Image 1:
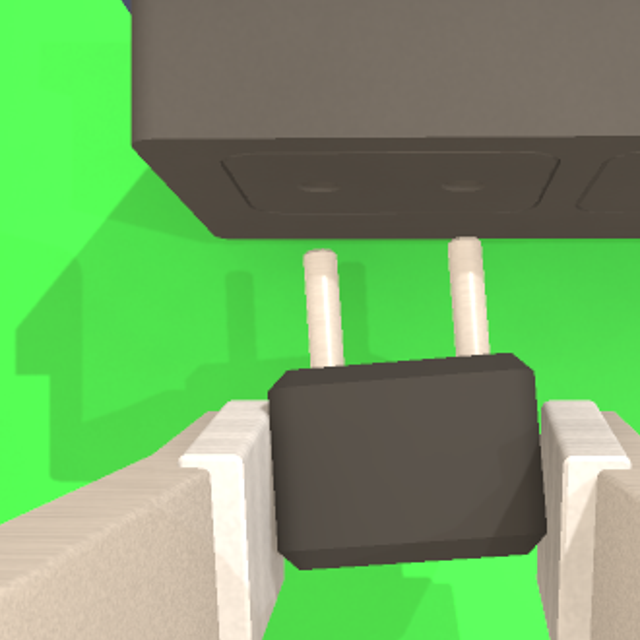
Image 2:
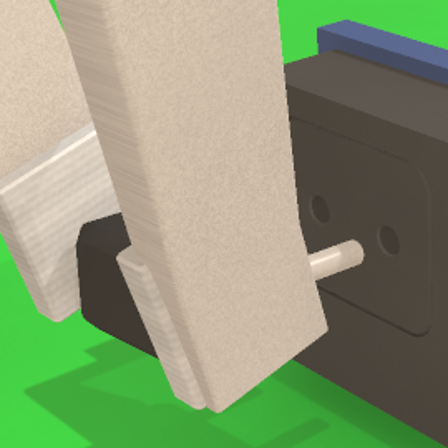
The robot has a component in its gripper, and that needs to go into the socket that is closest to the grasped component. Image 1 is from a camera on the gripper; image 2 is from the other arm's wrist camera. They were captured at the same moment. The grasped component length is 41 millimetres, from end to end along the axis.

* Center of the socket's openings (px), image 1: (391, 186)
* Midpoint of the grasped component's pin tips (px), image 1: (391, 245)
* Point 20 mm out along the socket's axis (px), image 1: (391, 338)
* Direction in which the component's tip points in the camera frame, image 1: [-0.07, -0.99, 0.07]
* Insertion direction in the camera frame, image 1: [0.00, -1.00, 0.00]
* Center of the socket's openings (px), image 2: (352, 225)
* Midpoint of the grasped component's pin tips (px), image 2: (318, 237)
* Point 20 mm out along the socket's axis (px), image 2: (263, 258)
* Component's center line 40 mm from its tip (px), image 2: (136, 301)
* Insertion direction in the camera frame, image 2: [0.77, -0.33, 0.54]
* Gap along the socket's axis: 7.9 mm
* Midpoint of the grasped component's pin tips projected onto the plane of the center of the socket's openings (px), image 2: (352, 224)
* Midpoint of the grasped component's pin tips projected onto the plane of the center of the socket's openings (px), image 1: (391, 186)

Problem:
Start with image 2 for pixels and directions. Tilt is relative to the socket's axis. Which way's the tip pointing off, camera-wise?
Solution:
Away from the camera.

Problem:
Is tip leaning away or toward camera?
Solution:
away

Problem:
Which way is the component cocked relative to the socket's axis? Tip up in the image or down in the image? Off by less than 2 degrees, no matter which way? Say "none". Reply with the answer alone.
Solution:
none

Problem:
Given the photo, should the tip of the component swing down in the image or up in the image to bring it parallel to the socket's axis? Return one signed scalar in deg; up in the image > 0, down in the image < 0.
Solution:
1

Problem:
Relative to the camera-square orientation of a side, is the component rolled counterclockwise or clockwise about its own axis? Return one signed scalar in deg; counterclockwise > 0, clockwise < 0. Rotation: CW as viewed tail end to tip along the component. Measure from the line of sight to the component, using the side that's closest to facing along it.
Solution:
-28

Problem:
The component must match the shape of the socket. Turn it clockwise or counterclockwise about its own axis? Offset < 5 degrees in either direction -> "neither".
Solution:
neither
